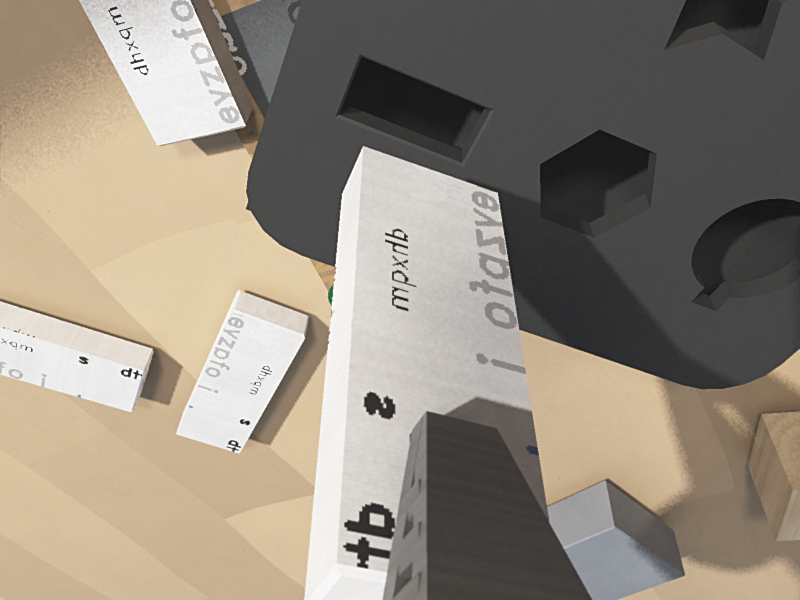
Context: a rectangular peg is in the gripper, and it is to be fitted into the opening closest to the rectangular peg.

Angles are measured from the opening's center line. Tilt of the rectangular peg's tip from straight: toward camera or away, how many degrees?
Toward, 3.0°
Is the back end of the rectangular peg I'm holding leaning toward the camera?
No.
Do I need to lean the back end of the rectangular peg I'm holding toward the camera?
Yes.
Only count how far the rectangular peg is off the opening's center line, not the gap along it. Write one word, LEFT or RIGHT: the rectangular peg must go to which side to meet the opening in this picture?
LEFT
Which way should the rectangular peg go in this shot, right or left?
It should go left.
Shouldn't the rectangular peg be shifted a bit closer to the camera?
Yes
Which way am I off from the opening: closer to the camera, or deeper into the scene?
Deeper into the scene.
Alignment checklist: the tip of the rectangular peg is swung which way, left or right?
left
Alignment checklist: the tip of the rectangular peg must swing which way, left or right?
right
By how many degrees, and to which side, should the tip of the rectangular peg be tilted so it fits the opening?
2.6° to the right
